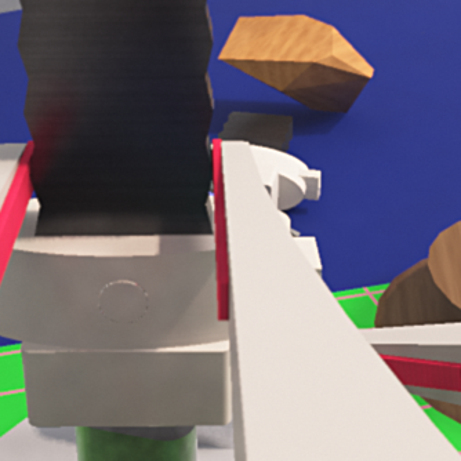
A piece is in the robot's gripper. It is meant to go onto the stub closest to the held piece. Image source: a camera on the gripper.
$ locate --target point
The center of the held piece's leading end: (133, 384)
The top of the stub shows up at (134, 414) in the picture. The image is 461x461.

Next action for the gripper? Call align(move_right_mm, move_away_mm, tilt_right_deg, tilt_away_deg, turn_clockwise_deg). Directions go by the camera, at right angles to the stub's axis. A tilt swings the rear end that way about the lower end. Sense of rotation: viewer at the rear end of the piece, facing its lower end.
align(0.0, -0.1, 0, 0, 15)

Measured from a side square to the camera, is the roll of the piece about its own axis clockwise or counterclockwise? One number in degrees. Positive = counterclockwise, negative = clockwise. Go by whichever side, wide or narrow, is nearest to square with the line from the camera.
-5.4

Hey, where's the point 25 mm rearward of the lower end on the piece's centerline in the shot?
(127, 256)

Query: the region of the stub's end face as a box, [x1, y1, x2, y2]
[74, 389, 196, 440]

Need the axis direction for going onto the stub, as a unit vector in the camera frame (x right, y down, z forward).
[0.01, 0.92, 0.38]

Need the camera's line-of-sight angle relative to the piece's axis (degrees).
50.7 deg

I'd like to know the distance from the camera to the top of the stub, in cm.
16.3 cm

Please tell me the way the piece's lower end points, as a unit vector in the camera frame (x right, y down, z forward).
[0.01, 0.92, 0.39]

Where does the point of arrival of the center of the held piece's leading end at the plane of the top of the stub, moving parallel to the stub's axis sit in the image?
(134, 413)

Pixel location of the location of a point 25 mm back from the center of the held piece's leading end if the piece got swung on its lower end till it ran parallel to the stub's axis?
(126, 255)
